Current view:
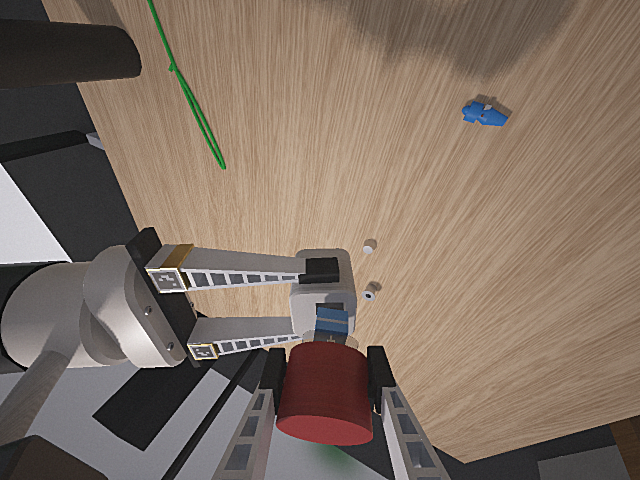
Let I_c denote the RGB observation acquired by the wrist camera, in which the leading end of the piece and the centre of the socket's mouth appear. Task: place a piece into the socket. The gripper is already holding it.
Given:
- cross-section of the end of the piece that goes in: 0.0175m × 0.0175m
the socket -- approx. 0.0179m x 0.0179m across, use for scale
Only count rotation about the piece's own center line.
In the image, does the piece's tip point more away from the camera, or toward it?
Away

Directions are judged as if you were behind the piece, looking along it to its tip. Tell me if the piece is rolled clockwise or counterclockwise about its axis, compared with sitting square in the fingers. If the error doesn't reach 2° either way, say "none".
Clockwise

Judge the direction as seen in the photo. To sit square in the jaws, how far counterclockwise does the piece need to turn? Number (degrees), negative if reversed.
8
